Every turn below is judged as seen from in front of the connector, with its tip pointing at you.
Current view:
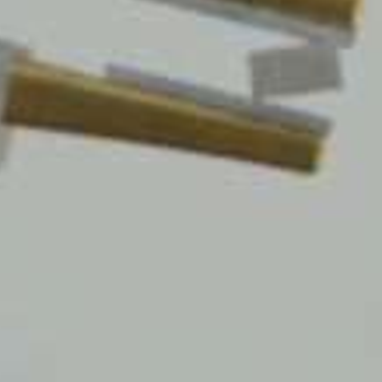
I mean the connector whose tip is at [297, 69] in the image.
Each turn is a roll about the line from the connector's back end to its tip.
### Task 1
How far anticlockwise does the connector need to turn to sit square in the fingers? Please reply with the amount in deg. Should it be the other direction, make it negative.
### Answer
-22.0
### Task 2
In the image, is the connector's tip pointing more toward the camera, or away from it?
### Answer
toward
